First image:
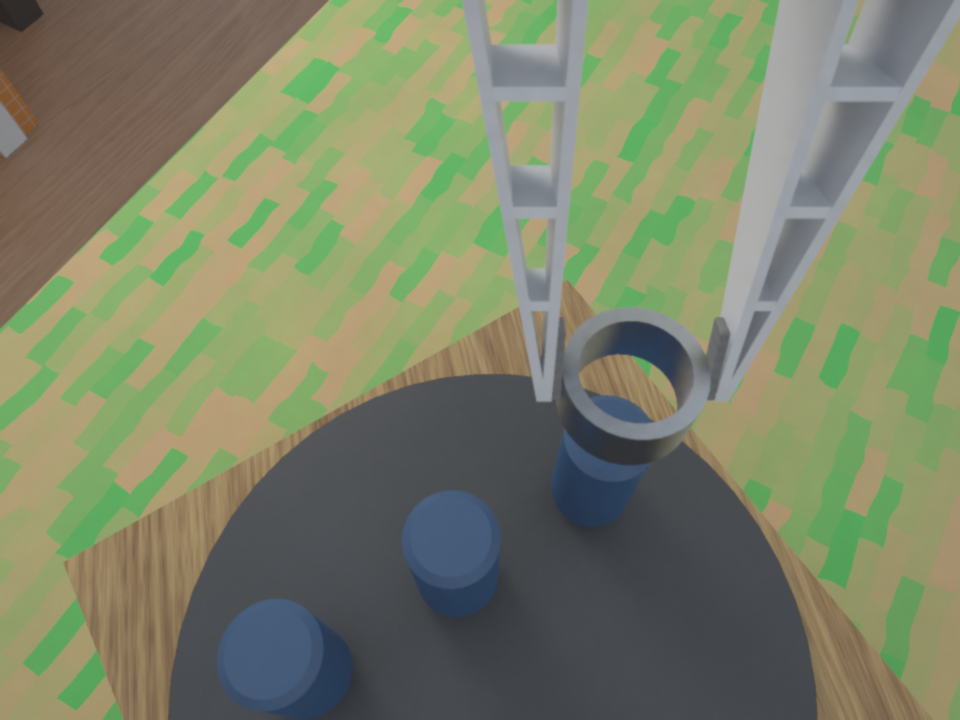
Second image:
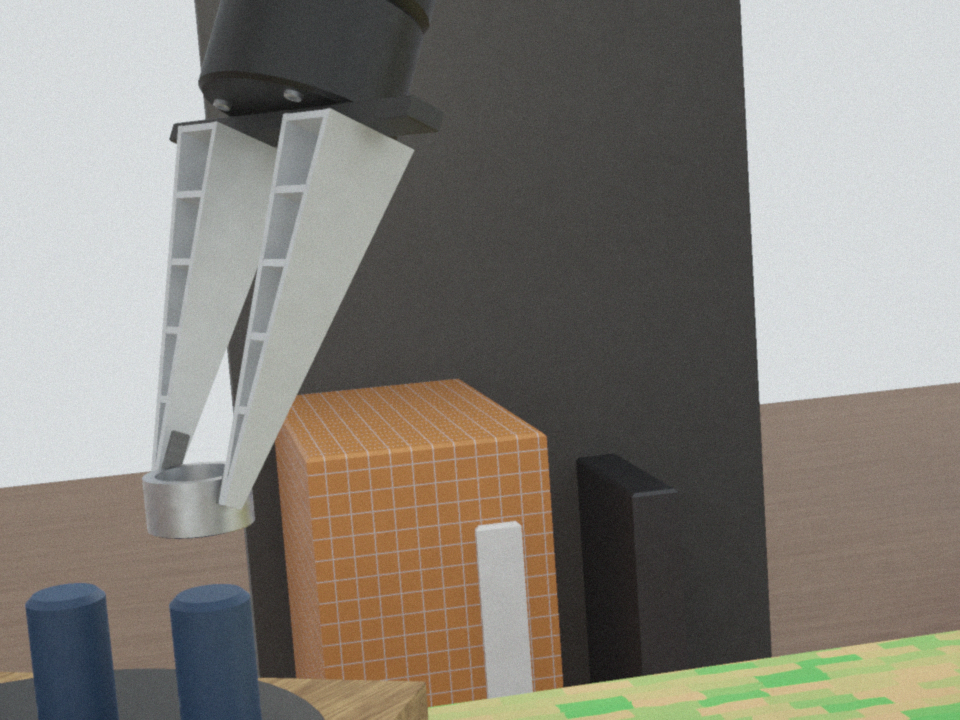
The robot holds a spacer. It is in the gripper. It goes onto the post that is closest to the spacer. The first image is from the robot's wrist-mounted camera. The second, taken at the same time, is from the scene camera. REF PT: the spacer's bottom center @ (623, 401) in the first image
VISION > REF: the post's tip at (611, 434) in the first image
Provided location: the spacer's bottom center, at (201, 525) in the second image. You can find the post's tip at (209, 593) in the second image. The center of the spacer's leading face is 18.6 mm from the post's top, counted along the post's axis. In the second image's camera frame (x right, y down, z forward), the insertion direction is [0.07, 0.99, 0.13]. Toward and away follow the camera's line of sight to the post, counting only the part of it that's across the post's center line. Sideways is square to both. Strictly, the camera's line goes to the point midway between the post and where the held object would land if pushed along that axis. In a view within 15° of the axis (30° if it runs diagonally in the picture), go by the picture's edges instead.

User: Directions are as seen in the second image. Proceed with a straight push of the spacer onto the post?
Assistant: Yes. It's lined up and straight, so push it straight on.
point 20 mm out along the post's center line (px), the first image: (625, 397)
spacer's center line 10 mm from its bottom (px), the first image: (632, 380)
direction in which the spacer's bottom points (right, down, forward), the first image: [0.00, 0.46, 0.89]
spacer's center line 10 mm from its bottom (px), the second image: (198, 488)
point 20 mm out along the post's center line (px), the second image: (202, 520)
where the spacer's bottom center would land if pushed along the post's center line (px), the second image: (208, 593)
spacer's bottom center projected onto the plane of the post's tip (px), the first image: (610, 434)
